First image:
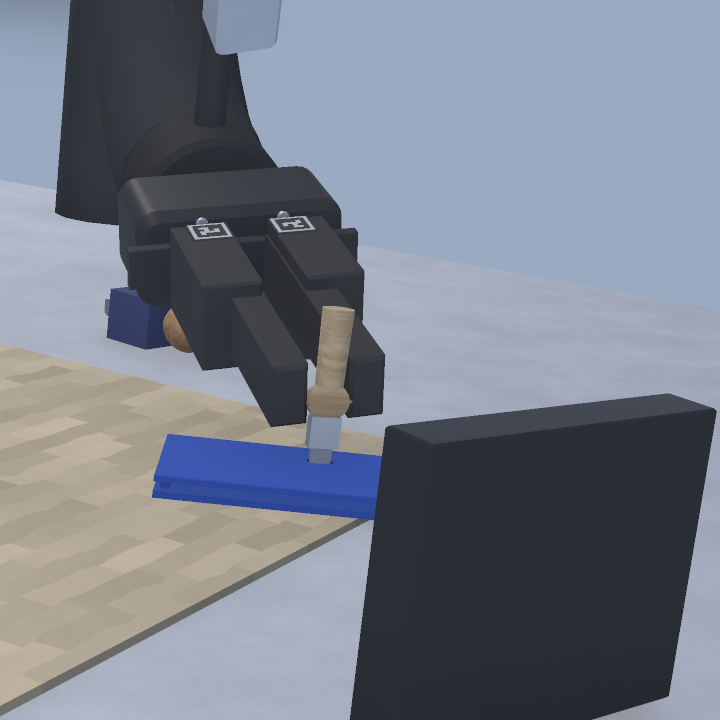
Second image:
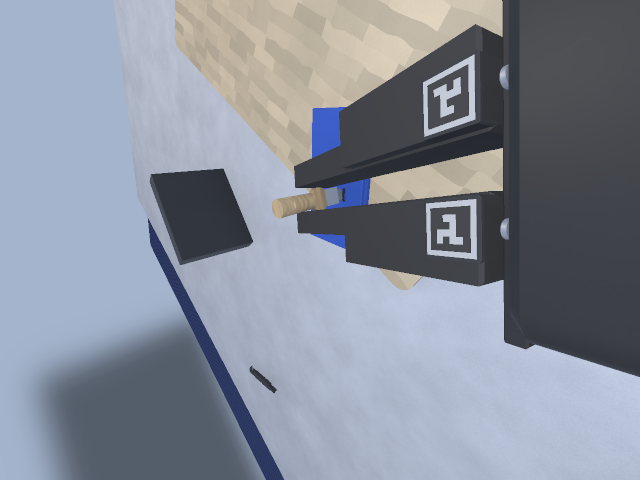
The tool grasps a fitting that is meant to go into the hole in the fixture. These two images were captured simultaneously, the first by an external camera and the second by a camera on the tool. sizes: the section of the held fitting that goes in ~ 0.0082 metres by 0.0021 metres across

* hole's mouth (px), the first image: (319, 461)
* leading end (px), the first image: (319, 462)
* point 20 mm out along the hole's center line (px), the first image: (326, 406)
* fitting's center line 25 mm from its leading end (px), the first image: (328, 393)
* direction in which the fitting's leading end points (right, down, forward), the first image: [-0.13, 0.98, 0.17]
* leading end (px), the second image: (340, 194)
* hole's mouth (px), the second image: (343, 195)
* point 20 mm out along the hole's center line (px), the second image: (322, 199)
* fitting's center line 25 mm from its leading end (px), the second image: (315, 200)
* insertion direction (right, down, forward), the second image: [0.74, -0.23, 0.63]
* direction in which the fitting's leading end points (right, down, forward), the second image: [0.70, -0.26, 0.66]
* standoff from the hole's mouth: 0.3 mm
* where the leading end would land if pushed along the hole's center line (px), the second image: (341, 194)
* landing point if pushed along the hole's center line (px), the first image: (319, 463)

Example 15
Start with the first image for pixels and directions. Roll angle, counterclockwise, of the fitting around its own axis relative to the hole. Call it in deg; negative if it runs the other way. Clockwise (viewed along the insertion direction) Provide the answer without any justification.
15.7

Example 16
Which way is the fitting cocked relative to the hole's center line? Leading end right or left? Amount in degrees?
0.6 deg left

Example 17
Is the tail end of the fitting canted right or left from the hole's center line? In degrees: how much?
0.6 deg right

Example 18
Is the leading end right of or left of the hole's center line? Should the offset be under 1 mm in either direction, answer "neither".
neither

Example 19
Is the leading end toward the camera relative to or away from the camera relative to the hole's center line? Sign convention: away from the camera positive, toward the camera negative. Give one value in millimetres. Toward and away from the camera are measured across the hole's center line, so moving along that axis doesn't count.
-2.8

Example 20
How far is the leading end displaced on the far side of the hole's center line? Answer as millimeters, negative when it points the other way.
-2.8

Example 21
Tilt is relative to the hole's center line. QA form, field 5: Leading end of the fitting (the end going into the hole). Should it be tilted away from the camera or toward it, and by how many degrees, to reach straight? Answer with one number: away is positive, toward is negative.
3.1°

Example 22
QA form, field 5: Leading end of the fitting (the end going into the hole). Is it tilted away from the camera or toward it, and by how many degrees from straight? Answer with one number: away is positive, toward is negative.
-3.1°

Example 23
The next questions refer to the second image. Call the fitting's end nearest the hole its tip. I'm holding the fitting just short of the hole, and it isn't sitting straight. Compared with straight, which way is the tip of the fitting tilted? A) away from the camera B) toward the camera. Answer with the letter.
A

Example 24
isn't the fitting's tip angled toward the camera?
no

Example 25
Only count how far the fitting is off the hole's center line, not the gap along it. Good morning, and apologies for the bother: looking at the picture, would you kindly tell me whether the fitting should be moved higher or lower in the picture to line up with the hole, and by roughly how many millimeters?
Lower, by 1.0 mm

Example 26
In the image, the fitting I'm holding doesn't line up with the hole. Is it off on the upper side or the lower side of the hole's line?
upper
